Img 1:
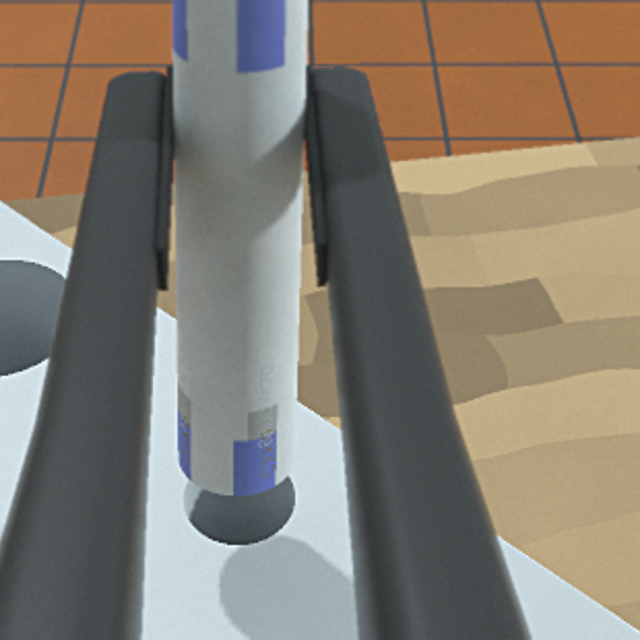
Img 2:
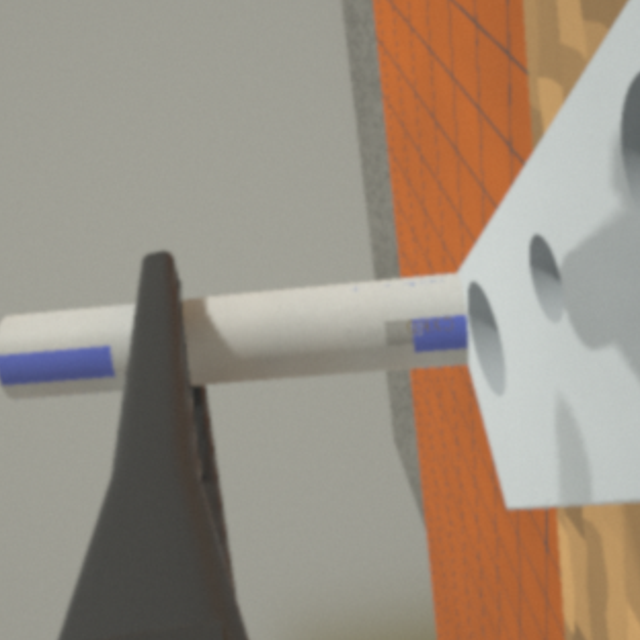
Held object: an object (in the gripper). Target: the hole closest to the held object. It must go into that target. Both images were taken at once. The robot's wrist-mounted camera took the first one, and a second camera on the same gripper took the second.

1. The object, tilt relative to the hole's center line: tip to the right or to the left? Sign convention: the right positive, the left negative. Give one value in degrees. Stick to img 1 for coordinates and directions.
-2

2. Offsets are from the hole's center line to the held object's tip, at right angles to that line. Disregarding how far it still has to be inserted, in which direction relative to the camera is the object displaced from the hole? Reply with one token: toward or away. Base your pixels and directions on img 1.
toward

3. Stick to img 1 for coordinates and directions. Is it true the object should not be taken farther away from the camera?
No

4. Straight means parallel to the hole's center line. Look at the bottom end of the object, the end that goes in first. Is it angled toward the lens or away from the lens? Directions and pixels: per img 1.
toward

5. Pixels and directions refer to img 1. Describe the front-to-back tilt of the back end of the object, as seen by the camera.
Leaning away from the camera
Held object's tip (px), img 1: (236, 454)
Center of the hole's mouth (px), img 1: (239, 497)
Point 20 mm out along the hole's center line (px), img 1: (236, 382)
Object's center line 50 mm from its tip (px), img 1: (239, 57)
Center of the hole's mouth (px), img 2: (545, 279)
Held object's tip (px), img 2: (462, 318)
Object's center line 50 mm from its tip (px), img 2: (131, 347)
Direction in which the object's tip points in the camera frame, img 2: [0.98, -0.10, -0.18]
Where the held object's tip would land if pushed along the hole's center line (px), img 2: (560, 299)
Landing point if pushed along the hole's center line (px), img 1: (238, 535)
